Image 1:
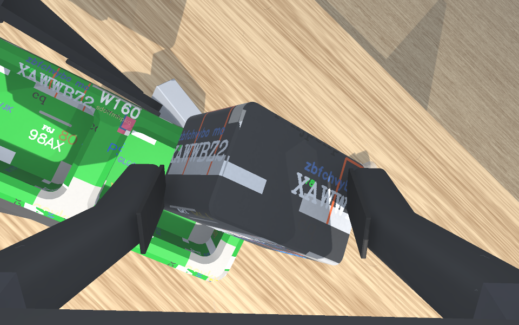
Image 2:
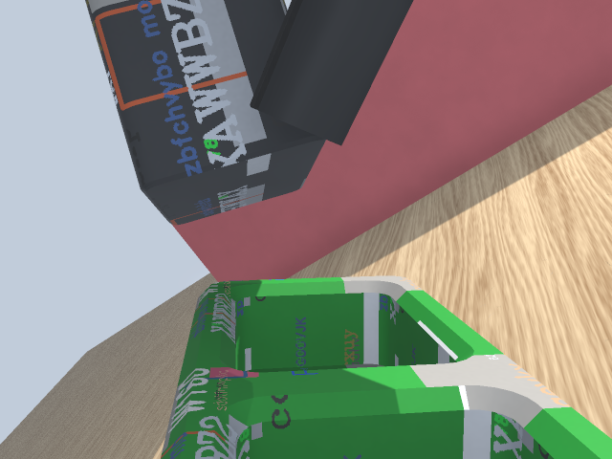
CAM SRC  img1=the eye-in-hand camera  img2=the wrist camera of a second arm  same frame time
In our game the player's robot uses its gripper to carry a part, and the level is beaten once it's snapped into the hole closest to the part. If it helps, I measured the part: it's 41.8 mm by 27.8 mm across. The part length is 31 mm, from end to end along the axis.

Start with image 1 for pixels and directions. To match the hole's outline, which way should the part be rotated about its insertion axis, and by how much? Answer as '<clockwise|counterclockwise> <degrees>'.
clockwise 2
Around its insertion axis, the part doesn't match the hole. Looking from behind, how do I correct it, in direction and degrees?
Clockwise by 2°
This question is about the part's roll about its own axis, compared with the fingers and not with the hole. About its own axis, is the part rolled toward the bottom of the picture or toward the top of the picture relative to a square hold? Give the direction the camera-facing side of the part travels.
Up
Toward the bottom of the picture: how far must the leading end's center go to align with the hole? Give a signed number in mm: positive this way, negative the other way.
+6.9
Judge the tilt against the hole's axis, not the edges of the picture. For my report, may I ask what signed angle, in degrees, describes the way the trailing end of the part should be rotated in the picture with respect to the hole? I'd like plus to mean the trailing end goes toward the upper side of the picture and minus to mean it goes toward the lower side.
-7°
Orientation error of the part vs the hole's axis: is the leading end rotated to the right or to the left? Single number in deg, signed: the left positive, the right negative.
+20
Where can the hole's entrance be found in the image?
[172, 197]
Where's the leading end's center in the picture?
[232, 185]
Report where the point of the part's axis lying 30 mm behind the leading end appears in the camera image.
[294, 188]
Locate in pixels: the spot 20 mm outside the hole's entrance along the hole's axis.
[176, 211]
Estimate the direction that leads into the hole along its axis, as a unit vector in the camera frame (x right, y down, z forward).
[-0.24, -0.12, 0.96]
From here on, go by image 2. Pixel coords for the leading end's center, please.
[238, 189]
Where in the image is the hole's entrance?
[328, 315]
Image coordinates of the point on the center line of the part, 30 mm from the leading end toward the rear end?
[188, 27]
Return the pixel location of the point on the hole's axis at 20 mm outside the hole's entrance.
[327, 189]
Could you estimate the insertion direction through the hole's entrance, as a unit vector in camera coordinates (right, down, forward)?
[0.01, 0.99, 0.14]
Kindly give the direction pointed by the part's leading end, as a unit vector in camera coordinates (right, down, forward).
[0.30, 0.95, -0.09]
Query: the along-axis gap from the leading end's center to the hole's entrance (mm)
19.4 mm
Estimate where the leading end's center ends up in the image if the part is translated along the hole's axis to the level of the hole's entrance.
[240, 300]
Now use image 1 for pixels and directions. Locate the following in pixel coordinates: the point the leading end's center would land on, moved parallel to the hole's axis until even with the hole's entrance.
[222, 175]
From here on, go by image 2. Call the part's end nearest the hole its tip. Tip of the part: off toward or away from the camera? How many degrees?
Toward, 14°
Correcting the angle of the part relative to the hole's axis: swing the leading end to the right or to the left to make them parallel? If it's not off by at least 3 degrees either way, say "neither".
Left
